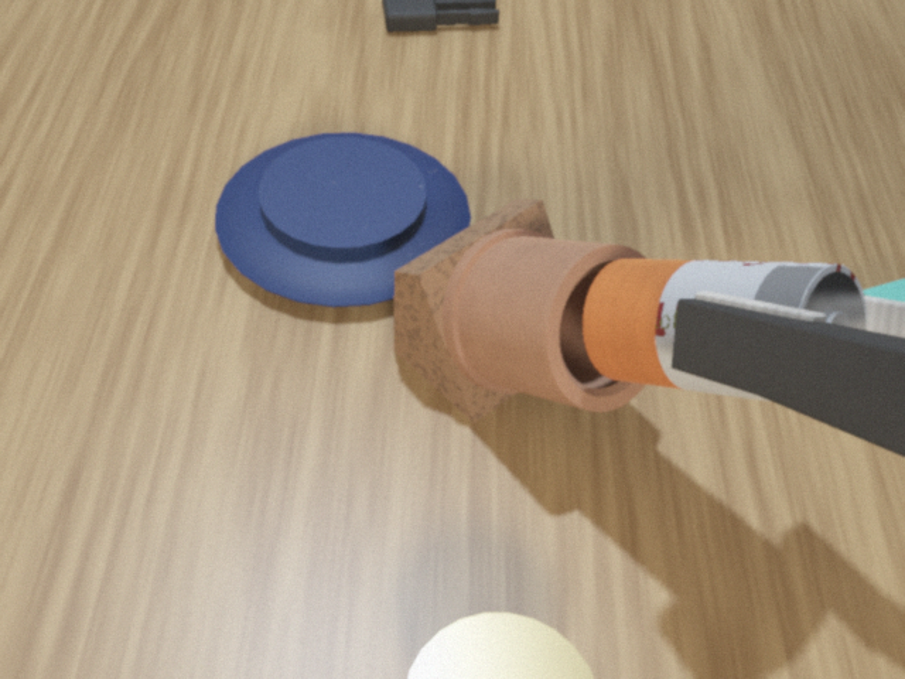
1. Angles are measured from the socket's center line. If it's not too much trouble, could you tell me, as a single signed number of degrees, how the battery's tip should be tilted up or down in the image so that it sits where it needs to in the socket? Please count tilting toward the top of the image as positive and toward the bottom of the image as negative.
+4°
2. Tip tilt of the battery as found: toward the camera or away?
As found, the tip is tilted 4° toward the camera.
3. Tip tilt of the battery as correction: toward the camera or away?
As correction, the tip should be tilted 4° away from the camera.
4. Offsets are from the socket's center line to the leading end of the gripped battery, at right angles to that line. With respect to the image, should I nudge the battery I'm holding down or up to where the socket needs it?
down
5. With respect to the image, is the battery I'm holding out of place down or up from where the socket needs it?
up
